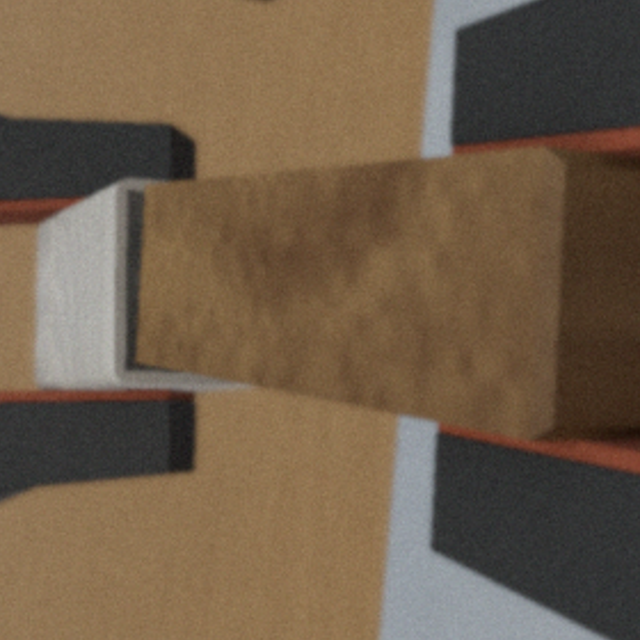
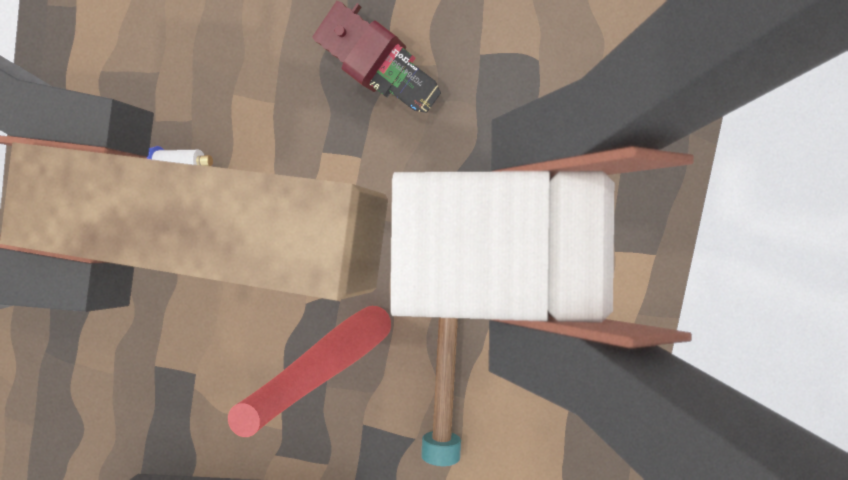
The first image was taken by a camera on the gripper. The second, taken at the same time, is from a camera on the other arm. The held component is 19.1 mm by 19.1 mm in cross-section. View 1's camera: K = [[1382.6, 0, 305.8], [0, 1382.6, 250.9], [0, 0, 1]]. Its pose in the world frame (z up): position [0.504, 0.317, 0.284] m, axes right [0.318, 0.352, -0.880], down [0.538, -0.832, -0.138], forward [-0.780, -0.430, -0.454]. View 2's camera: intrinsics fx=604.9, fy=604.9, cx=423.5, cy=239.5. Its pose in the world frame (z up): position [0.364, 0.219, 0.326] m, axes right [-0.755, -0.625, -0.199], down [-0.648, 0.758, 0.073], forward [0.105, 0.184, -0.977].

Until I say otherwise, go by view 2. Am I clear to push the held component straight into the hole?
No. Tilt the held component's rear end 7° down in the image and 3° closer to the camera, pivoting on its tip. Shift the held component 1.8 mm farther from the camera. Then guide it straight in.
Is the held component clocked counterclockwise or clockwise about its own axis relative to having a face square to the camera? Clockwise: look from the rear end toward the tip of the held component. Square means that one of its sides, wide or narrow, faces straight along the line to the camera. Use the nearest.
clockwise
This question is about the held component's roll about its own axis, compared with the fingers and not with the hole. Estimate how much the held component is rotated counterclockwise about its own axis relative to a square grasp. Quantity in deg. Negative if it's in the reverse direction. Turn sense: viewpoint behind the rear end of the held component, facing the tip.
0
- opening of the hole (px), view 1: (210, 283)
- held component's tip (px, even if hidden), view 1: (217, 277)
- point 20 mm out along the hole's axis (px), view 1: (284, 264)
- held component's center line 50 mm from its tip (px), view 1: (486, 290)
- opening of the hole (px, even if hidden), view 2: (406, 244)
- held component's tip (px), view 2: (368, 243)
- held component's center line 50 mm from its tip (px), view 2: (126, 208)
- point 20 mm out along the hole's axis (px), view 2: (299, 242)
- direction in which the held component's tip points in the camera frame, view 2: [0.97, 0.14, -0.22]
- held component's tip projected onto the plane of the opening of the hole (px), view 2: (403, 244)
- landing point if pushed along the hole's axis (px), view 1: (195, 282)
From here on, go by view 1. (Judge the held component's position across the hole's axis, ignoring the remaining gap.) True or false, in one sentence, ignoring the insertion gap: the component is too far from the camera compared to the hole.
False, it is not too far from the camera.
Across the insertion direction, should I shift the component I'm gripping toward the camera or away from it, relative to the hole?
I should shift it away from the camera.
